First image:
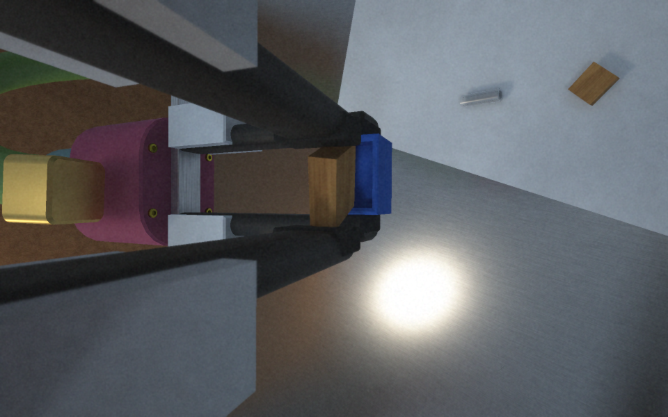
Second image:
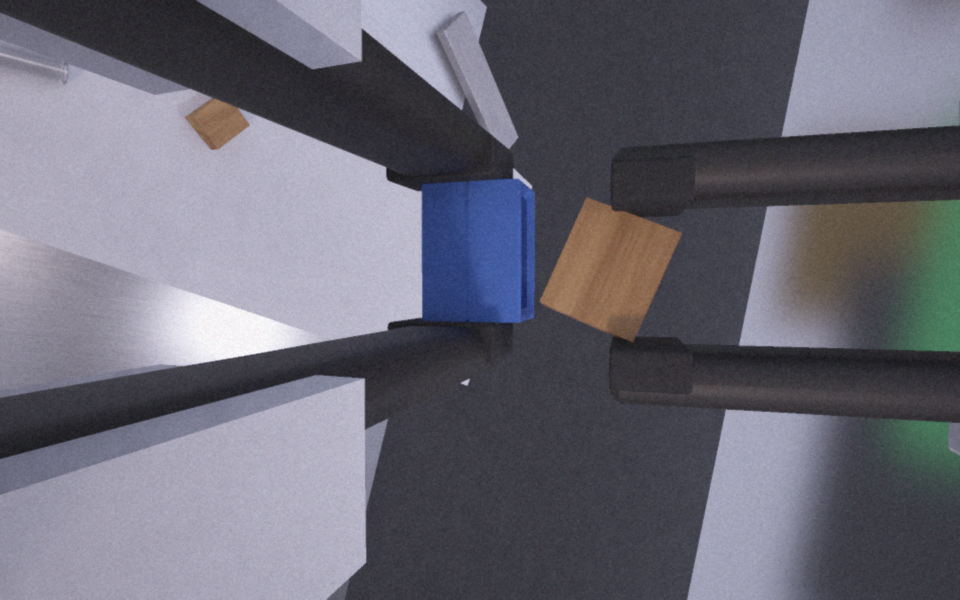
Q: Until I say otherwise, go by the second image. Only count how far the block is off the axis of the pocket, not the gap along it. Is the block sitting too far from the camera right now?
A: No
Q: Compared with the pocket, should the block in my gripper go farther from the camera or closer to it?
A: It should go farther from the camera.
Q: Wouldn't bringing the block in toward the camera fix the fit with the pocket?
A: No
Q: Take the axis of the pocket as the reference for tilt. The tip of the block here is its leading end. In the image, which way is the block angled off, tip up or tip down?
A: Tip up
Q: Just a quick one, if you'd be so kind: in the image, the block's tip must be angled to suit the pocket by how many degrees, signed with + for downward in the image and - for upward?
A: +23°
